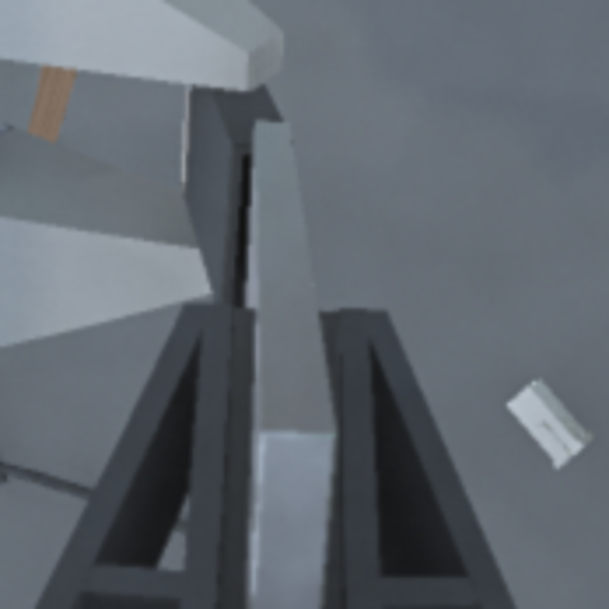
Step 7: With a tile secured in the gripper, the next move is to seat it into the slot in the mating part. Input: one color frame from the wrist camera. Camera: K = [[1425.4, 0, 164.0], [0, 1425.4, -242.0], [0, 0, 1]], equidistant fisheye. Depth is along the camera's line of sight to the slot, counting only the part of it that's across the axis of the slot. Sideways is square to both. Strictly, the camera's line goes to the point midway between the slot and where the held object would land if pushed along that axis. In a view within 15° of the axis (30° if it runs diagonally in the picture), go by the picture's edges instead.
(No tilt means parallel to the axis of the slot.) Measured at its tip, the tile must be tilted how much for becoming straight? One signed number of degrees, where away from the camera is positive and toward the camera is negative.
-14°
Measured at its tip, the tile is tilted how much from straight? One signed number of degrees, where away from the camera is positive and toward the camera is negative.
+14°
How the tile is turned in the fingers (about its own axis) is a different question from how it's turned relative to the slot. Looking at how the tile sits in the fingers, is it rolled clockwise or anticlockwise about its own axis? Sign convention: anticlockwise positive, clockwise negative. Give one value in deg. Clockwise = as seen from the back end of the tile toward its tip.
0
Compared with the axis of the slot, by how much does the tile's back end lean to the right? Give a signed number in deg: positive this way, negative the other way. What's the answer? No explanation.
-5
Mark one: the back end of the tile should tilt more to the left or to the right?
right
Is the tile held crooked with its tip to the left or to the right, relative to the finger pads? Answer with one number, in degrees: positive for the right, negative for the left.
0
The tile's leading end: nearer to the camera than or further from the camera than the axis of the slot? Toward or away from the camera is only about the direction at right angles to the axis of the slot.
nearer
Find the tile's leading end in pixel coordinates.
[268, 205]
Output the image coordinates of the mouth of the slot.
[256, 234]
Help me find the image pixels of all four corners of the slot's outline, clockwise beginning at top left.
[242, 154], [282, 154], [270, 308], [231, 309]
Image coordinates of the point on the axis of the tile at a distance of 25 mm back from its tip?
[271, 267]
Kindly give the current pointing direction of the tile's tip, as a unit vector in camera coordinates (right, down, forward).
[0.06, 0.07, 1.00]
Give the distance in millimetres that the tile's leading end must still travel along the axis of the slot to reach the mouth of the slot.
4.4 mm
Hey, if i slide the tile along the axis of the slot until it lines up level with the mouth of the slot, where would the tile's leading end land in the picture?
[261, 190]
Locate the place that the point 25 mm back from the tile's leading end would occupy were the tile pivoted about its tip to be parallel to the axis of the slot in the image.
[312, 310]
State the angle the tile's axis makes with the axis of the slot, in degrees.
14
